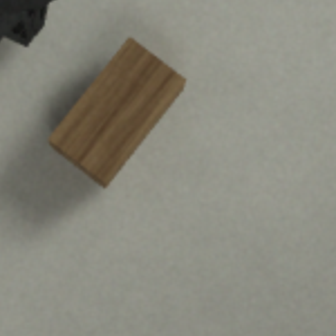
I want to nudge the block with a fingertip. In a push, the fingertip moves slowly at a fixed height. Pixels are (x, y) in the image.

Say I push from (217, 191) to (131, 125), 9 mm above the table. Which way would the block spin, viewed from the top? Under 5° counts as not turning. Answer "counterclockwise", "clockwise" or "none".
none
